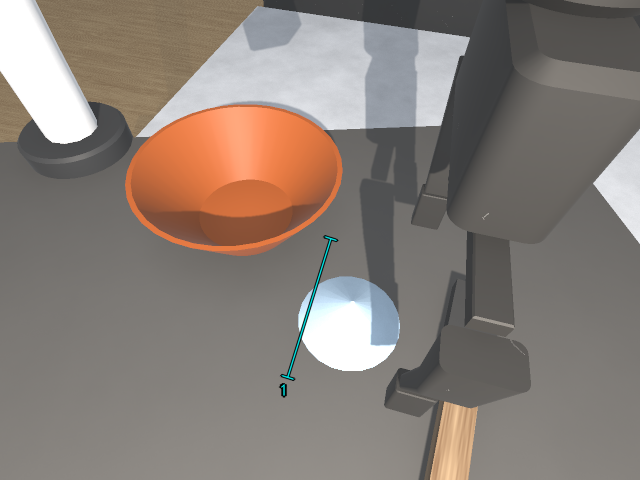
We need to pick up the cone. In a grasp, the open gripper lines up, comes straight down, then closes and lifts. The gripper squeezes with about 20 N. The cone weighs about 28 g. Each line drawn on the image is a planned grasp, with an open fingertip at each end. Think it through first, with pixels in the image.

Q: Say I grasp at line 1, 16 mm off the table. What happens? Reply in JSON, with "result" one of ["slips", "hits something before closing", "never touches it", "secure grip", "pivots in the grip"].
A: Open fingertips: [287, 377] and [330, 238]
Way in: a finger hits the bowl at [335, 197].
Answer: {"result": "hits something before closing"}
